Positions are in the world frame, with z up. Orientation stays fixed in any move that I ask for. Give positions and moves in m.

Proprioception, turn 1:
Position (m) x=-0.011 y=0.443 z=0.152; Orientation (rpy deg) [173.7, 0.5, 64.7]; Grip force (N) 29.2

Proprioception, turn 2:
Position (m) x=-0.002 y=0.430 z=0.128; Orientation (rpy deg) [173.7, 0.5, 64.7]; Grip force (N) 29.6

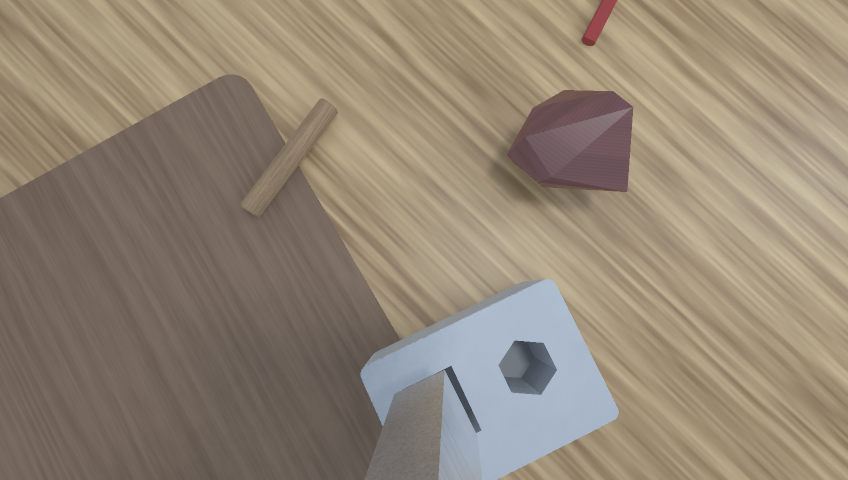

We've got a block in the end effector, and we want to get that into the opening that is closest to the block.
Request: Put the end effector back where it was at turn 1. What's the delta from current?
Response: x=-0.009 y=0.013 z=0.024
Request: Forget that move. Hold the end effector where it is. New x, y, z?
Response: x=-0.002 y=0.430 z=0.128
